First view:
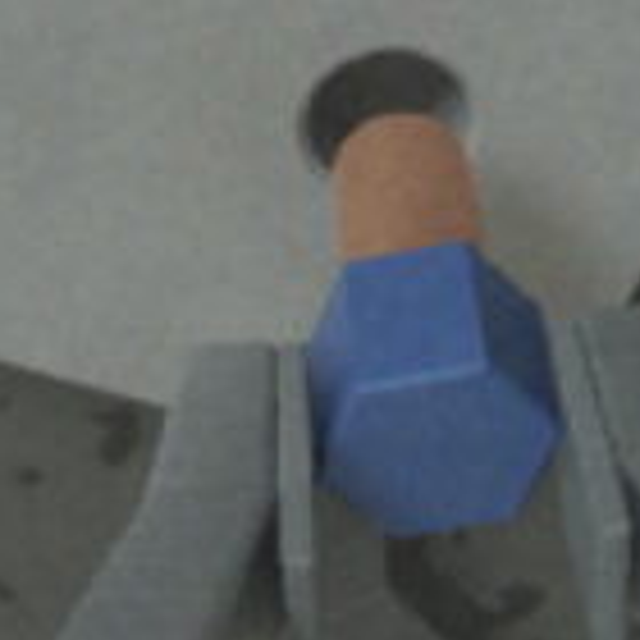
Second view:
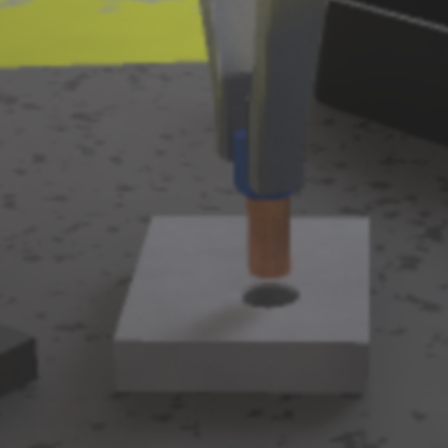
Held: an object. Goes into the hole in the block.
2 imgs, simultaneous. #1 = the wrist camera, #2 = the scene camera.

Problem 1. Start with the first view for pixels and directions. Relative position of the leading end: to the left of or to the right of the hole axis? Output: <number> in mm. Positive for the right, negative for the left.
0.4
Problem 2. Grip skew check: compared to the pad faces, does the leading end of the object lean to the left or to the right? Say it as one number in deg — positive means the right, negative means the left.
0
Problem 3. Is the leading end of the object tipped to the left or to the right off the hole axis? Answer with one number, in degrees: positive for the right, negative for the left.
0
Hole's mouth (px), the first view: (390, 127)
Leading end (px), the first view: (401, 168)
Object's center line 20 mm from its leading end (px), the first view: (419, 309)
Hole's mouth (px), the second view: (269, 294)
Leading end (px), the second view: (269, 270)
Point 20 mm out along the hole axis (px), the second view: (268, 222)
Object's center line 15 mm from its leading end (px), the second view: (268, 215)
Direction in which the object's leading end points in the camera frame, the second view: [-0.01, 0.91, 0.40]
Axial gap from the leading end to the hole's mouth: 7.0 mm
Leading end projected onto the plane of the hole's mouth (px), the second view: (270, 295)
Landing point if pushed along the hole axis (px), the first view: (394, 125)
